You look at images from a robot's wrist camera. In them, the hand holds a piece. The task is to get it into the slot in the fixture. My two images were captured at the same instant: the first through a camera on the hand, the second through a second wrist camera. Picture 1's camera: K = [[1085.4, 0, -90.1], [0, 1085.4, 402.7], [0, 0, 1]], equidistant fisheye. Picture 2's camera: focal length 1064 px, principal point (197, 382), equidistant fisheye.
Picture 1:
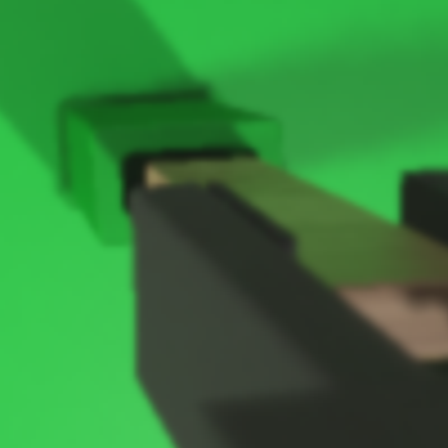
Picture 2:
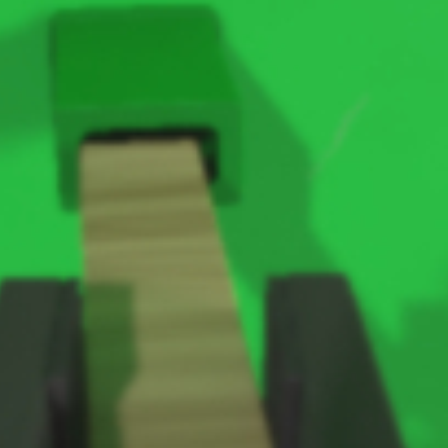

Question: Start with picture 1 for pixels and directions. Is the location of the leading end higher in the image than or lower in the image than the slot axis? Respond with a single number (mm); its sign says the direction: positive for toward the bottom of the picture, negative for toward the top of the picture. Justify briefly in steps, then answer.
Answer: Leading end at (205, 182), slot at (191, 182)
Gap along the axis ≈ 1.1 mm
Pushed straight in, it lands at (204, 181)
Its miss has a component of 1.3 px toward the top of the picture
Scale that way ≈ 6.23 px/mm
Offset = 1.3 / 6.23 = 0.2 mm
=> -0.2
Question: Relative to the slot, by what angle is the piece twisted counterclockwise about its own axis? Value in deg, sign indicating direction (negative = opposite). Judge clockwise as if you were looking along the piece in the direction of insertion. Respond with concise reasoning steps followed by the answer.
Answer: Across its leading end, its midline runs from (204, 164) to (206, 200)
Matched to the slot, that would run from (204, 164) to (206, 200)
So it's rolled about 0°
=> 0
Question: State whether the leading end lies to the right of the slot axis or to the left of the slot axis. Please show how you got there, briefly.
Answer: Leading end at (205, 182), slot at (191, 182)
Gap along the axis ≈ 1.1 mm
Pushed straight in, it lands at (204, 181)
Its miss has a component of 12.4 px right
Scale that way ≈ 6.12 px/mm
Offset = 12.4 / 6.12 = 2.0 mm
=> right
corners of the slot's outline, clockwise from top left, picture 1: (118, 151), (259, 143), (262, 213), (122, 221)
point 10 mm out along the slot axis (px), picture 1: (204, 191)
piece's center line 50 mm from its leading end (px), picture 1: (294, 241)
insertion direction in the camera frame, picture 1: [0.06, -0.33, 0.94]
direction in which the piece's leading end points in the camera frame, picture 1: [0.06, -0.33, 0.94]
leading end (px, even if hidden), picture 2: (138, 161)
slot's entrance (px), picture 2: (150, 158)
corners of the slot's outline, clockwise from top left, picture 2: (78, 130), (220, 124), (219, 185), (81, 192)
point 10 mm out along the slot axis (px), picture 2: (154, 184)
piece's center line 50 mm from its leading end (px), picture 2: (161, 328)
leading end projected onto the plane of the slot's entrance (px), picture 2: (137, 158)
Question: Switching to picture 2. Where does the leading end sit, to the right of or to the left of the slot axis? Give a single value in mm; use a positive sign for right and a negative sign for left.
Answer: -2.0
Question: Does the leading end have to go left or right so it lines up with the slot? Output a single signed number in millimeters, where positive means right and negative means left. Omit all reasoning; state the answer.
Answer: 2.0
